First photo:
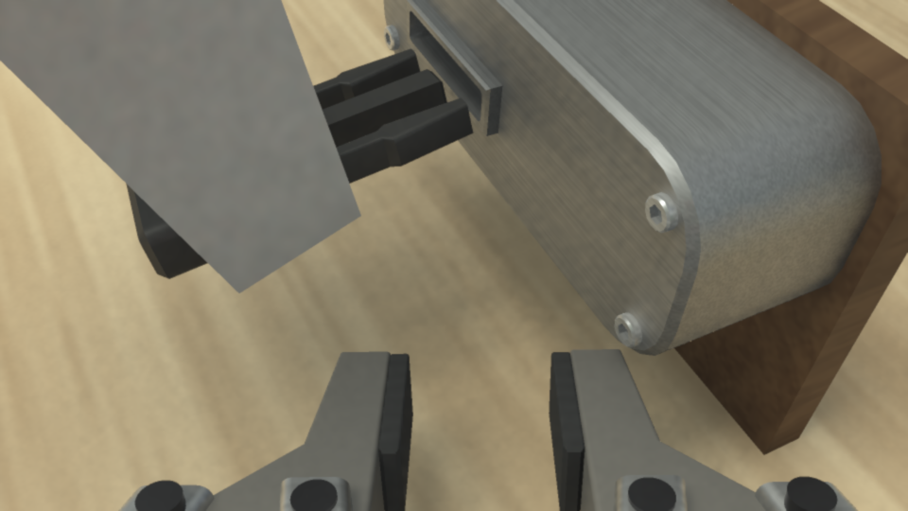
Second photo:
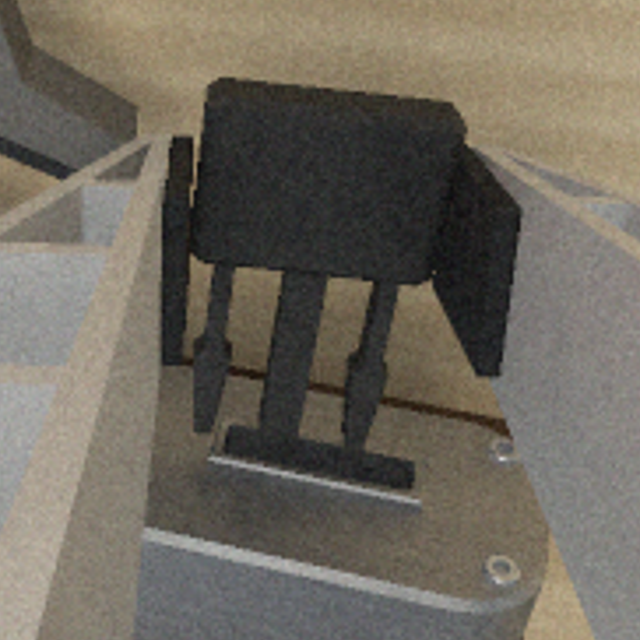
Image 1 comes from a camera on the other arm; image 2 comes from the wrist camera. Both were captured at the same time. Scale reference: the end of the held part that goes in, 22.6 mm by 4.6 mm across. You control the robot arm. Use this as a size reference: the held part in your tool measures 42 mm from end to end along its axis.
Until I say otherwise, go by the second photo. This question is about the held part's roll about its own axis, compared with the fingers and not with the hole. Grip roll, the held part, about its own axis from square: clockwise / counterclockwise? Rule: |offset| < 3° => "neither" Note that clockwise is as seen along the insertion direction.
neither
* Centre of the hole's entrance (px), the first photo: (443, 63)
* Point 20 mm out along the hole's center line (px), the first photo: (307, 97)
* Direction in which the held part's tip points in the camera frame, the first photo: [0.90, -0.39, 0.19]
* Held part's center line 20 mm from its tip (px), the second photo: (302, 287)
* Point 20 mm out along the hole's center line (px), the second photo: (337, 332)

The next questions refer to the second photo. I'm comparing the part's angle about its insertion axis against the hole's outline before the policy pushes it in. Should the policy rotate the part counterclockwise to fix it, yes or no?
No.

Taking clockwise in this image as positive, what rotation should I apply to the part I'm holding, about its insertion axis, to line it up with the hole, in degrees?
+11°
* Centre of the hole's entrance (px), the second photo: (318, 456)

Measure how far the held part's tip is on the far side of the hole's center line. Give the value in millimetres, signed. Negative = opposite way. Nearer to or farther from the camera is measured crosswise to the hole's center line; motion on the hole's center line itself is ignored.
0.3

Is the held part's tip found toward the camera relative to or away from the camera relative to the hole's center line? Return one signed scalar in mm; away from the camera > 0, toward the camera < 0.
0.3
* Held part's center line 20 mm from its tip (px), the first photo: (302, 142)
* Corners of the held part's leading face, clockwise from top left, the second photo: (193, 409), (359, 428), (363, 452), (192, 432)

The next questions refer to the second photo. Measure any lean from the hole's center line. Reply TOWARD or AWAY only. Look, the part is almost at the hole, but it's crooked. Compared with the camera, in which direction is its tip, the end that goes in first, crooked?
TOWARD

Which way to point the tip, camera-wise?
Away from the camera.

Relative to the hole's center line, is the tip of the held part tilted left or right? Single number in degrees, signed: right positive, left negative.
-2

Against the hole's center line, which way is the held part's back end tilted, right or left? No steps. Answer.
Right
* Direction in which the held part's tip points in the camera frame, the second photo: [-0.09, 0.87, 0.48]
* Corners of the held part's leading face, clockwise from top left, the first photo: (410, 47), (467, 103), (473, 134), (417, 75)
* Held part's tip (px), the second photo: (277, 430)
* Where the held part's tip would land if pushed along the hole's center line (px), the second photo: (275, 447)
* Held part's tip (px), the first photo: (440, 88)
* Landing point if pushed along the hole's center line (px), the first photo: (460, 83)
